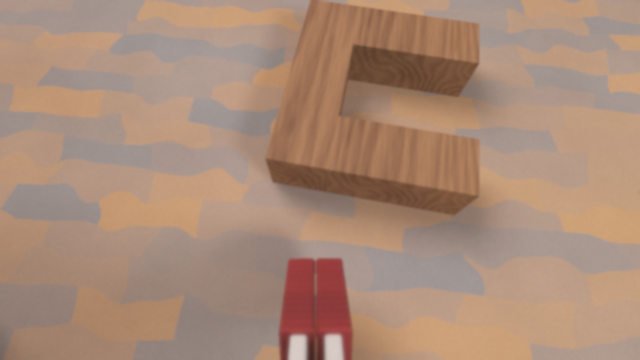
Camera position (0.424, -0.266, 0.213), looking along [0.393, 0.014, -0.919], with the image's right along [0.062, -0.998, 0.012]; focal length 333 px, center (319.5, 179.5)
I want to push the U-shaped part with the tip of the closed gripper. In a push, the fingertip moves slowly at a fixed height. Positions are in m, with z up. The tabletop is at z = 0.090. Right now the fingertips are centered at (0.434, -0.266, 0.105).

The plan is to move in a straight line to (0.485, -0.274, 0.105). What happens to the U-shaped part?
It slides along with almost no turn.

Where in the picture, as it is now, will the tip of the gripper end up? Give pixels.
(348, 143)
